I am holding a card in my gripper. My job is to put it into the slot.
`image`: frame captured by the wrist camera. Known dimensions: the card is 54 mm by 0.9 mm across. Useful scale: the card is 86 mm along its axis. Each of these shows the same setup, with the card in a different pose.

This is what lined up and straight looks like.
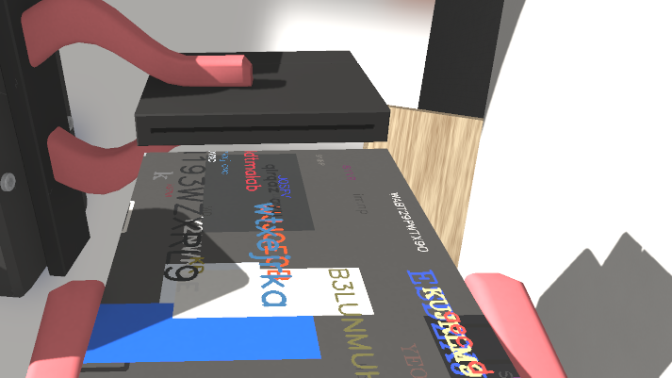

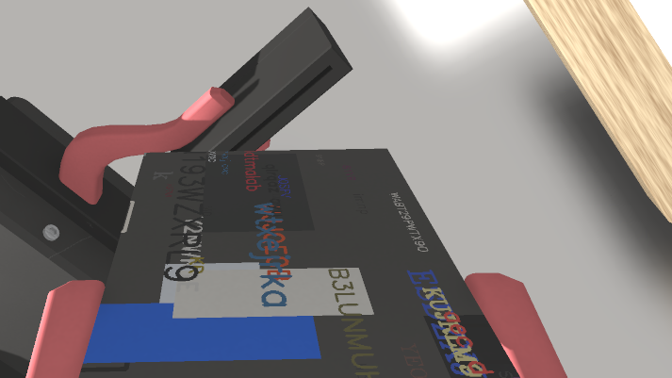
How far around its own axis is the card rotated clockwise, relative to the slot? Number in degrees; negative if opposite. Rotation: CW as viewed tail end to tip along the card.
43
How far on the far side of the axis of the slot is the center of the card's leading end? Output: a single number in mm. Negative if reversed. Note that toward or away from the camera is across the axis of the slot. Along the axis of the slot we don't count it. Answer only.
-5.4
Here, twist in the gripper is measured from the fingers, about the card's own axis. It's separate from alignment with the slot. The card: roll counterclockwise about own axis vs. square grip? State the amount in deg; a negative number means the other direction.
0
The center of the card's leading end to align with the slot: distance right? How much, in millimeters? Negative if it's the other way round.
-3.2
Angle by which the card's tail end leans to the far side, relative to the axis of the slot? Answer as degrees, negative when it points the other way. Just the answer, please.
2
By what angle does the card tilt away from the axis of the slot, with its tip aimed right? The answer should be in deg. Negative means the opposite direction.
-1
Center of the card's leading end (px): [265, 151]
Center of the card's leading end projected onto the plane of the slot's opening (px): [262, 115]

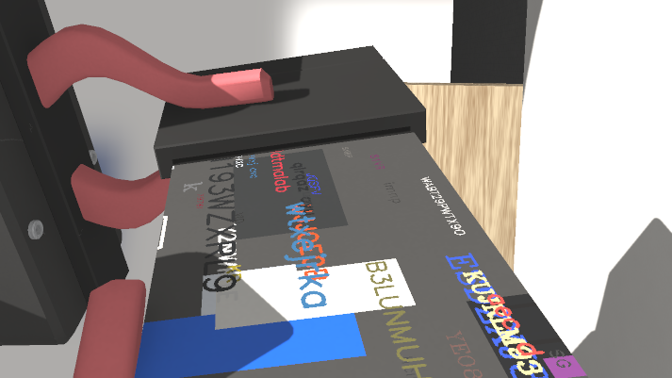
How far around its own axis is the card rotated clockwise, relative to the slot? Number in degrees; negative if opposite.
0
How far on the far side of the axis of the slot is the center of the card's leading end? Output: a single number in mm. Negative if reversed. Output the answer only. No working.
-0.1
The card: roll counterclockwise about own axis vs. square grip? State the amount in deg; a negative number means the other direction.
8
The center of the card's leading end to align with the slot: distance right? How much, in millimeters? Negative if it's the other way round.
-0.2
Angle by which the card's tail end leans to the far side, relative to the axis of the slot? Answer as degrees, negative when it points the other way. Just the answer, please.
0
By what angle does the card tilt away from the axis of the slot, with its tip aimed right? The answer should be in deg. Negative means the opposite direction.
0
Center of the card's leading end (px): [292, 150]
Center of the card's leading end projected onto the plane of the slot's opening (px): [290, 145]

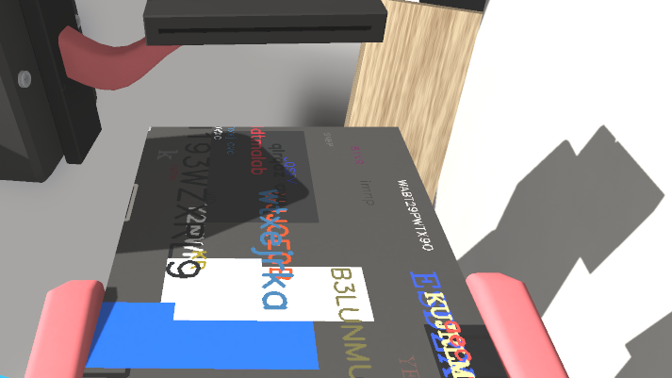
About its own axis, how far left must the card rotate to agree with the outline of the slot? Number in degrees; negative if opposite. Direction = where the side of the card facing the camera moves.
0
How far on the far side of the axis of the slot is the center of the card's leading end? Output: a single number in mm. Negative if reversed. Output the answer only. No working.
8.3
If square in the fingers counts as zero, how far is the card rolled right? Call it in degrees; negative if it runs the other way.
0
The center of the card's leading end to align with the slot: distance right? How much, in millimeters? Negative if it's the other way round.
1.1
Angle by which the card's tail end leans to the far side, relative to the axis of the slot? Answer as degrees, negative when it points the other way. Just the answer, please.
-3
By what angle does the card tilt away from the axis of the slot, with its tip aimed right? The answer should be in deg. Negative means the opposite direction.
1
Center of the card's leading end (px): [273, 128]
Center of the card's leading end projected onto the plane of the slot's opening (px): [264, 58]

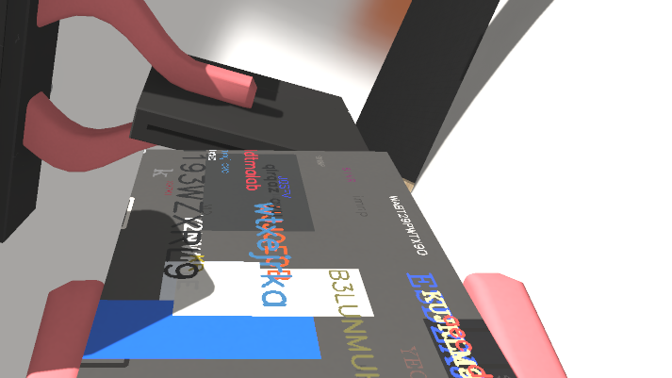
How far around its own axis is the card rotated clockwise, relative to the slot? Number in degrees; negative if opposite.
-16
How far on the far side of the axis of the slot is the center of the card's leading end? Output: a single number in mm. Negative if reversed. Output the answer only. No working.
-6.0
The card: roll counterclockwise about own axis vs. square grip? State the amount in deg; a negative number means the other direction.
-2
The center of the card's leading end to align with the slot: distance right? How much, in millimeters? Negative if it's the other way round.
-2.4
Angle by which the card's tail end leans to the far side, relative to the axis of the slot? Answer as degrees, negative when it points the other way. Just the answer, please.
0
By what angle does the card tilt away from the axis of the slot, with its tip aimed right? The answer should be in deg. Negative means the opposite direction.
0
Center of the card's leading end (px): [265, 151]
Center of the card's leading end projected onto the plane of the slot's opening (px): [263, 131]

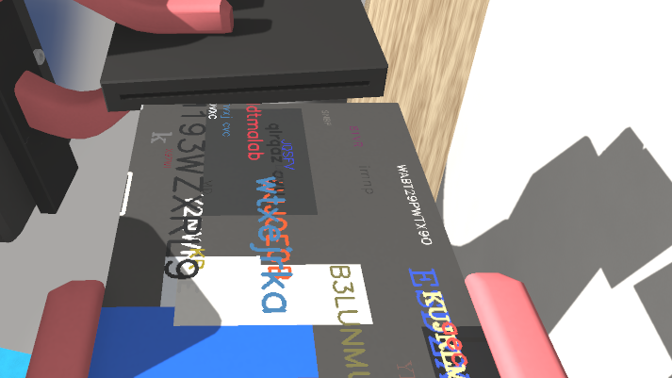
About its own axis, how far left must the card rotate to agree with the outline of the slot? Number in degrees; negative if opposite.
2
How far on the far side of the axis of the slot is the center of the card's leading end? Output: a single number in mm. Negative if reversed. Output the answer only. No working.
0.6
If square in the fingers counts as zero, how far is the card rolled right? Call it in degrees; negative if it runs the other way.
0
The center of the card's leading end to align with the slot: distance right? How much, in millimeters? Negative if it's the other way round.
-5.1
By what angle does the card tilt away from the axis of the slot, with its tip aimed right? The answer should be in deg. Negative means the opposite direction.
1
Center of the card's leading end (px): [269, 104]
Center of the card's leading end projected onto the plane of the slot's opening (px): [267, 90]

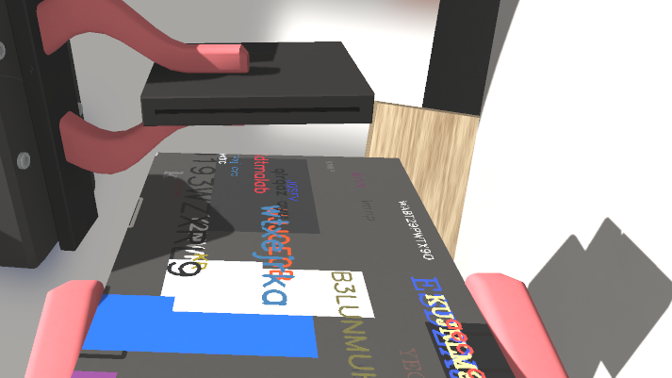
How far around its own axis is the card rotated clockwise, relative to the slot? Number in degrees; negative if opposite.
1
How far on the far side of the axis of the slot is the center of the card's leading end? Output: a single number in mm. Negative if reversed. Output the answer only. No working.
0.7
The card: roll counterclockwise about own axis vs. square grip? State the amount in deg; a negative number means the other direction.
-1
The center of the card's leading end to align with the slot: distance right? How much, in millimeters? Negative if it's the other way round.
-3.1
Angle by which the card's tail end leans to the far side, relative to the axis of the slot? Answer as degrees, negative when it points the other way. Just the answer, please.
-2
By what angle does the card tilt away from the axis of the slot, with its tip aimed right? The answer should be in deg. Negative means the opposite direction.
2
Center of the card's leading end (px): [276, 156]
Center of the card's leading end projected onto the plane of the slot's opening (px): [269, 111]
